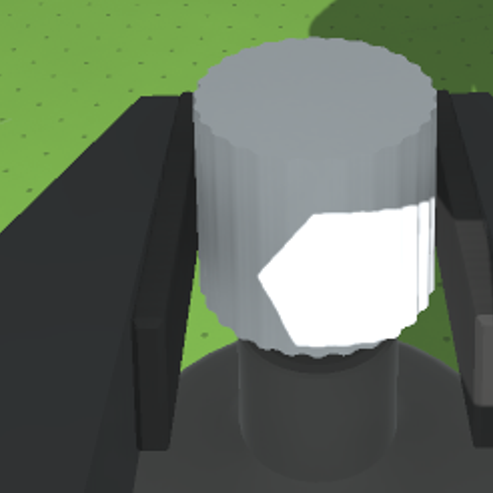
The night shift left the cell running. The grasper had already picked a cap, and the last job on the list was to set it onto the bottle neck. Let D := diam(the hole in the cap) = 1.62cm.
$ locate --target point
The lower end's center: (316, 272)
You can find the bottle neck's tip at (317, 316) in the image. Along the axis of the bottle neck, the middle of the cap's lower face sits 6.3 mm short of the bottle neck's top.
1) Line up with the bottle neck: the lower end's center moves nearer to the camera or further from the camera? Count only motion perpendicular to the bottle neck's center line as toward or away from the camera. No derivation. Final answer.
further
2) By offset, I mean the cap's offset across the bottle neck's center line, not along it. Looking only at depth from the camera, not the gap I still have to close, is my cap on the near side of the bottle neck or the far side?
It's on the near side.
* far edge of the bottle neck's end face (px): (316, 264)
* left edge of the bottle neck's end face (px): (237, 317)
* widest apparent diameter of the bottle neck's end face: 160 px
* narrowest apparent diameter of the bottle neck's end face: 111 px
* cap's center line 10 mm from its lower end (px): (315, 176)
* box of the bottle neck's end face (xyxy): [237, 264, 397, 376]
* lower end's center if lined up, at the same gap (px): (316, 259)
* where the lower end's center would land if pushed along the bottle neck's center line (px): (317, 329)
